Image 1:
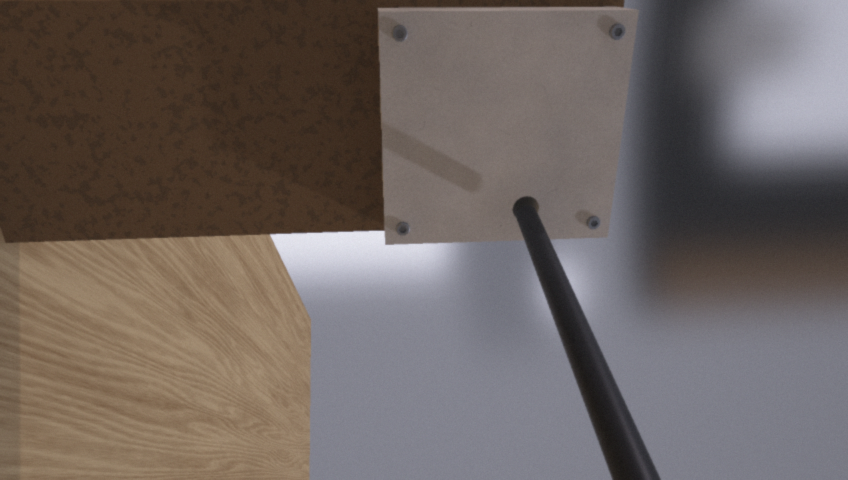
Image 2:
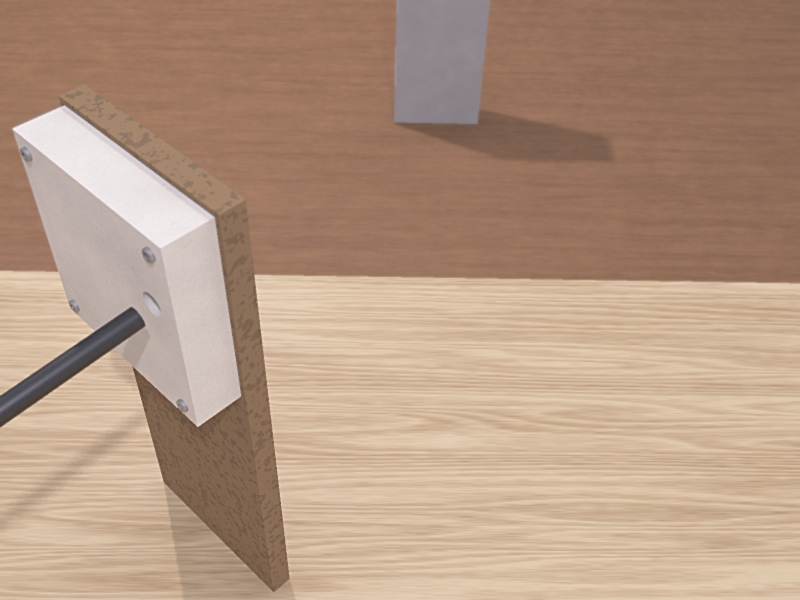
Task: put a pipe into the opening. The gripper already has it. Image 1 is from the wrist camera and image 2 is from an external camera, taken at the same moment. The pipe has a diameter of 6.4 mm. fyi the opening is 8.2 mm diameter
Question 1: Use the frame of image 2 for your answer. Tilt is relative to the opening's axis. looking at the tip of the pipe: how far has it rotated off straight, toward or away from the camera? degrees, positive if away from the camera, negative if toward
-3°

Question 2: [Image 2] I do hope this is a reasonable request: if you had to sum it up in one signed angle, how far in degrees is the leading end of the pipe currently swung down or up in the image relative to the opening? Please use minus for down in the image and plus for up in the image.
+3°

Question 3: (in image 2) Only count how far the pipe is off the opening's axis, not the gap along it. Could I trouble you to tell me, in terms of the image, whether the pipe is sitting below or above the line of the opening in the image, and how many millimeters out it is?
Below, 0.7 mm
